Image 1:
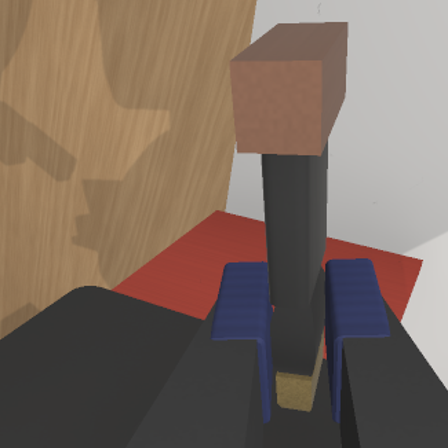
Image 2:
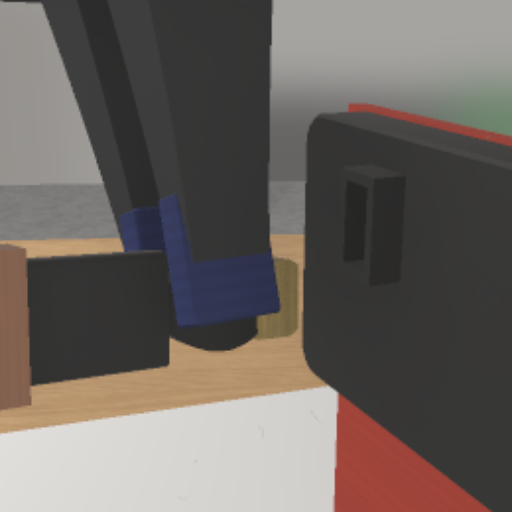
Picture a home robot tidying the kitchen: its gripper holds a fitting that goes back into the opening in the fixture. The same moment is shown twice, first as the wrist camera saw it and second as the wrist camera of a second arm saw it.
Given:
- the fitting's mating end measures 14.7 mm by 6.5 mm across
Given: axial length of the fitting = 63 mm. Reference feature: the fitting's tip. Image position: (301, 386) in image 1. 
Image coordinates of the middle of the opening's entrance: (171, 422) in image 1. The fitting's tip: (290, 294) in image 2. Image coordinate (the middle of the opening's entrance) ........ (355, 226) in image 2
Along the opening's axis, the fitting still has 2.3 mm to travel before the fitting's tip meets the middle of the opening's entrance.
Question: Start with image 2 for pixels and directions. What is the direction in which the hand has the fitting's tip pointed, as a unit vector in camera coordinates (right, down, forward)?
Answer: [0.84, -0.06, 0.55]
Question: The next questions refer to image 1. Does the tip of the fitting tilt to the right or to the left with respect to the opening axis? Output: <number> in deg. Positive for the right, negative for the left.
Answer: 6
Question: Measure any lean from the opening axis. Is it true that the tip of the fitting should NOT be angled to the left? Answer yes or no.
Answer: no
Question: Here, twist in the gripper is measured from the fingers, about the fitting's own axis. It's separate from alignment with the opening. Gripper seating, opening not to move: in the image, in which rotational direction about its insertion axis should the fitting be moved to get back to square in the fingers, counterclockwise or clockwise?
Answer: Counterclockwise
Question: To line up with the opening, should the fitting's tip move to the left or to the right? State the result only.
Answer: Left
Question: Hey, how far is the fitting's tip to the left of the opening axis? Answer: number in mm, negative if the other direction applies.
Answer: -24.9
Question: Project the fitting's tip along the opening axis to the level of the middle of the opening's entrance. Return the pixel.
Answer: (300, 394)
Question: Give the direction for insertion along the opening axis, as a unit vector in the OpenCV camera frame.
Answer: [-0.05, 0.83, 0.55]
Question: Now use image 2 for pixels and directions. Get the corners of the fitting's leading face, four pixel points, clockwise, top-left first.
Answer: (282, 261), (298, 264), (298, 328), (282, 324)
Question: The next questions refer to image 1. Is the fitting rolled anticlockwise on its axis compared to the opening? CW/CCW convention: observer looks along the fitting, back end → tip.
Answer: Yes
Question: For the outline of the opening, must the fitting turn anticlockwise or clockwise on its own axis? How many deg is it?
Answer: Clockwise, 10 degrees
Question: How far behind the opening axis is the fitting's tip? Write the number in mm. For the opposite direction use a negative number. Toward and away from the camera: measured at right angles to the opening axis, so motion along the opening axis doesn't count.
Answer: 8.9
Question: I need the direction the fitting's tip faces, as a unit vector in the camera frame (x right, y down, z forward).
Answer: [0.06, 0.81, 0.59]
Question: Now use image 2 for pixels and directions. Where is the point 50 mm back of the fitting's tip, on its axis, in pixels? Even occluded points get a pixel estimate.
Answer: (35, 321)
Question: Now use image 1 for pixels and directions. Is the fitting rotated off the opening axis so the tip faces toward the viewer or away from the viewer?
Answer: Away
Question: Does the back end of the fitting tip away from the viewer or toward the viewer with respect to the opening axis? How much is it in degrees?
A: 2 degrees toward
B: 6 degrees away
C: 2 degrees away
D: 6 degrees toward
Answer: A
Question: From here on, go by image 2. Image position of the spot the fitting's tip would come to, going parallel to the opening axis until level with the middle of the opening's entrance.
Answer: (300, 293)
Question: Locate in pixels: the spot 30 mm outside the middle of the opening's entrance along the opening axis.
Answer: (191, 246)
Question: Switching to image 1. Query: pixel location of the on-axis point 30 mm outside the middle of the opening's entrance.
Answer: (163, 288)
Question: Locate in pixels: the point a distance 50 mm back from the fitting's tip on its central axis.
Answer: (297, 140)
